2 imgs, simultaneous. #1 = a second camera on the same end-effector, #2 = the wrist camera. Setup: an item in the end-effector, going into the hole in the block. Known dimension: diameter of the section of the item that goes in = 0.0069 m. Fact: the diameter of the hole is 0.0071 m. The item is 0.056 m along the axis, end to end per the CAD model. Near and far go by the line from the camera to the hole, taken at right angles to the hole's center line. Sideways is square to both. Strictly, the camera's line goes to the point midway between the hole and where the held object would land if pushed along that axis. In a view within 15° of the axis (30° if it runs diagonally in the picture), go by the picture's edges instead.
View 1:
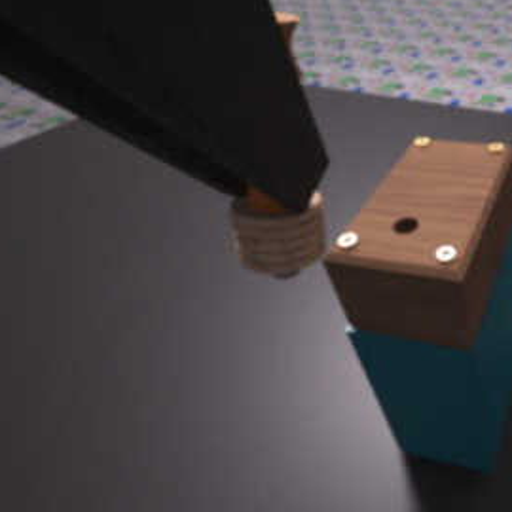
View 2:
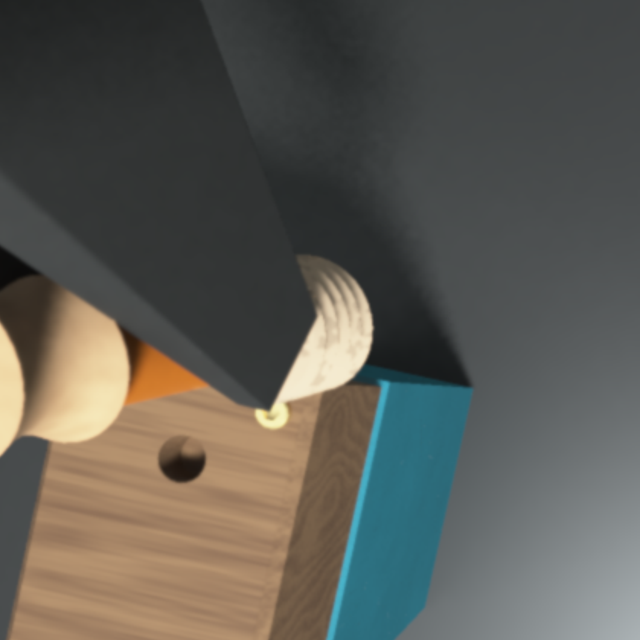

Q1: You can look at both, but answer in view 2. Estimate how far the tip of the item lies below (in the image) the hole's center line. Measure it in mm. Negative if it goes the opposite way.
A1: -20.6
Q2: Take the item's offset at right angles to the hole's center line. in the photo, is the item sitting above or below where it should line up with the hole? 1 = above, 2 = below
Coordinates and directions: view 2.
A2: 1
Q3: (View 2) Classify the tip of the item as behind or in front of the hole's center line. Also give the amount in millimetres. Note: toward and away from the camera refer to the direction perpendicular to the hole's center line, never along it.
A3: in front, 23.5 mm
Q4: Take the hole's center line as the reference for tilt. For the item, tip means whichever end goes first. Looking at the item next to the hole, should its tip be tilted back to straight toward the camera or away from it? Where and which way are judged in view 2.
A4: Its tip should be tilted back away from the camera.
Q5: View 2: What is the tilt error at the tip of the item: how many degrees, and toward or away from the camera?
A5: 10.3° toward the camera
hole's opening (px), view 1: (405, 225)
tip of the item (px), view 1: (286, 270)
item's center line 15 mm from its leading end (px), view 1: (279, 216)
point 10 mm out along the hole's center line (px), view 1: (398, 196)
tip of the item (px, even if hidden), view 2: (333, 320)
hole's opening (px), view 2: (181, 458)
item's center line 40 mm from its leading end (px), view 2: (106, 352)
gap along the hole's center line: 3.9 mm
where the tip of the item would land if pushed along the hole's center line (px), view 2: (343, 323)
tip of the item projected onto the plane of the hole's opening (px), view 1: (292, 282)
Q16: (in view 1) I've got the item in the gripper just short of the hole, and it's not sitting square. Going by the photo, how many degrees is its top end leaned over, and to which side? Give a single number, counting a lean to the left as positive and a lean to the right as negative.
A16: -13.9°
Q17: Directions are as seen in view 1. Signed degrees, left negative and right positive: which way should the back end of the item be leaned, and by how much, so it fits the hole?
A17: -13.9°
